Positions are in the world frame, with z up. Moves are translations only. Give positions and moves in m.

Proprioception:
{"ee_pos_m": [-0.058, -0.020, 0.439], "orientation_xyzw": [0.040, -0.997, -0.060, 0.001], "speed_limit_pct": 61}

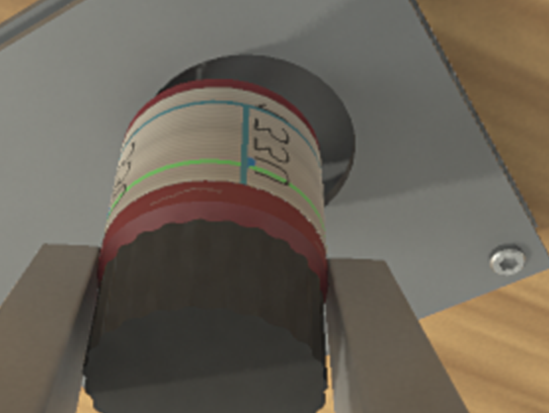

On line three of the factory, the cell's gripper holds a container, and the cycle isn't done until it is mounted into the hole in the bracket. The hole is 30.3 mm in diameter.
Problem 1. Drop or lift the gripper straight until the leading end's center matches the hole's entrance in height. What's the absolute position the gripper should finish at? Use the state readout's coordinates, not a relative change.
[-0.058, -0.020, 0.438]
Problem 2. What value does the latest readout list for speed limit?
61%
